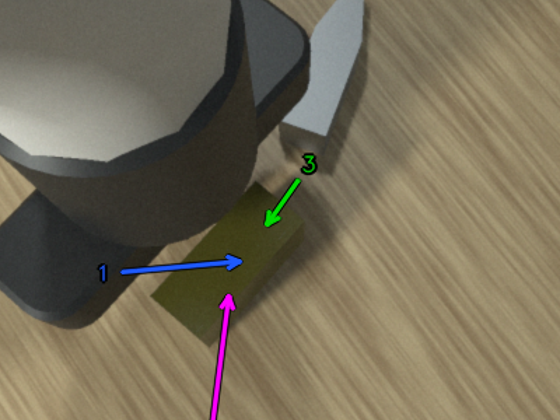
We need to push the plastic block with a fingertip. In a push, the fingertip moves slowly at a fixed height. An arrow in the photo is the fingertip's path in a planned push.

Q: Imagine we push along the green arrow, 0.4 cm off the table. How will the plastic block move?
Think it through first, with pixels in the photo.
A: The push goes from (298, 180) to (267, 224).
In the photo, it goes mostly down.
The center of mass is at (231, 266). Projected to the push's height, it's at (234, 272).
The push's line passes through the center of mass.
Pushing down, through the center of mass, slides it with almost no turn.
Answer: It slides along with almost no turn.
